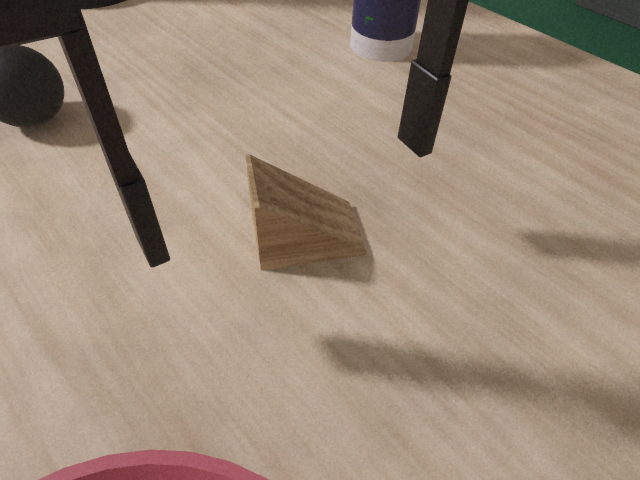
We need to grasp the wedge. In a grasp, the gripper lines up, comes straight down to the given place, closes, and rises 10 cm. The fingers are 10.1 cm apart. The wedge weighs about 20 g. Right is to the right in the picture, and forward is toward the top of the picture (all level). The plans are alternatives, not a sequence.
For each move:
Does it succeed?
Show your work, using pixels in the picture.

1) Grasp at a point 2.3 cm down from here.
Open fingertips: (177, 286) and (398, 189)
Their height above the table: 2.7 cm
Way in: clear.
The fingers overlap it by 0.5 cm from their tips.
They meet a corner or a slope.
That's too steep for friction to hold.
Answer: No.

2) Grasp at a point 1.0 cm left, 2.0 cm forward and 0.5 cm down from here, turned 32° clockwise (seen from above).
Open fingertips: (147, 161) and (402, 170)
Their height above the table: 4.4 cm
Way in: clear.
Between the pads: nothing. They close 0.5 cm short of it.
Answer: No.
